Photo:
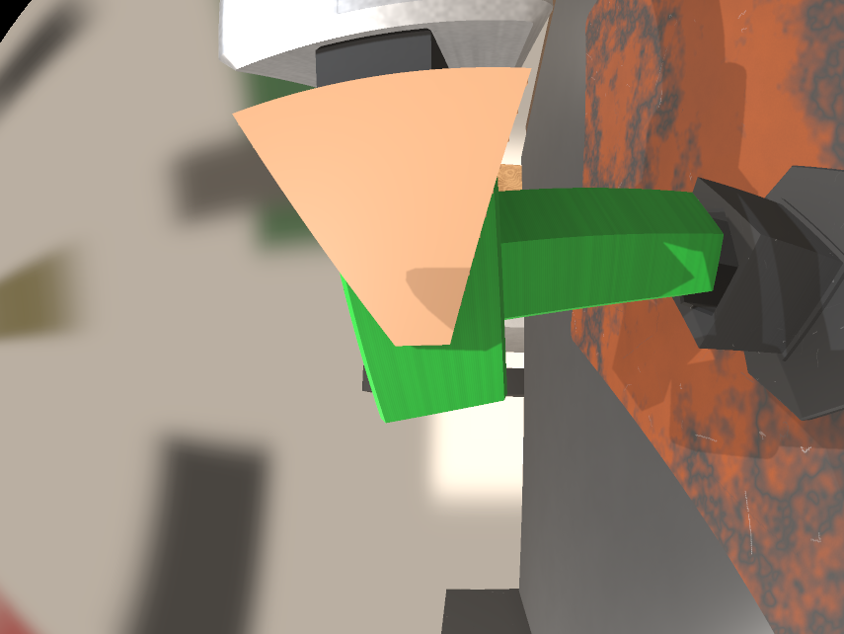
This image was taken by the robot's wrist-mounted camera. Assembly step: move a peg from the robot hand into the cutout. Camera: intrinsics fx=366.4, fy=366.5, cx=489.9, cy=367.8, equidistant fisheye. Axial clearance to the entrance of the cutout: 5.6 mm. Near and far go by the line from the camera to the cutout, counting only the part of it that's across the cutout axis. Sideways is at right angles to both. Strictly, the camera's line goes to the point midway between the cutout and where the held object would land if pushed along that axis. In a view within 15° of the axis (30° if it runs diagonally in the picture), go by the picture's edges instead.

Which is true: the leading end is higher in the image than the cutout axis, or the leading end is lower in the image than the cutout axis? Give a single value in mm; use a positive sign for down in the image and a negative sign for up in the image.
-3.3

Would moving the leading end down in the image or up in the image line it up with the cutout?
Down

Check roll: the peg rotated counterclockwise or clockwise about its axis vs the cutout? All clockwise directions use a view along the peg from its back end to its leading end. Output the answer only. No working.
Counterclockwise

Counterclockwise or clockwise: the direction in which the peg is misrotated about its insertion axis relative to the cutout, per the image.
counterclockwise

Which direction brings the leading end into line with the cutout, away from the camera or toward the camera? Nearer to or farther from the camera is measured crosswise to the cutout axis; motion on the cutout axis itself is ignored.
Toward

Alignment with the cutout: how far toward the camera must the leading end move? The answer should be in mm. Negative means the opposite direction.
2.2

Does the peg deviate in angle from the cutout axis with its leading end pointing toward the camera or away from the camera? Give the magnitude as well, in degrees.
Away, 10°

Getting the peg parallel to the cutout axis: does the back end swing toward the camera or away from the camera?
Away

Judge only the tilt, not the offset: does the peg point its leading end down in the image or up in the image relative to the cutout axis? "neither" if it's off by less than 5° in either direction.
Up
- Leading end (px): (685, 246)
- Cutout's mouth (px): (701, 259)
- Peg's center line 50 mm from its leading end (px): (542, 254)
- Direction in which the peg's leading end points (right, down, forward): [0.97, -0.18, 0.16]
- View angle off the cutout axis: 55°
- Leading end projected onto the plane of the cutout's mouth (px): (699, 248)
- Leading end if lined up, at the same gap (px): (688, 257)
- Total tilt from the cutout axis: 13°
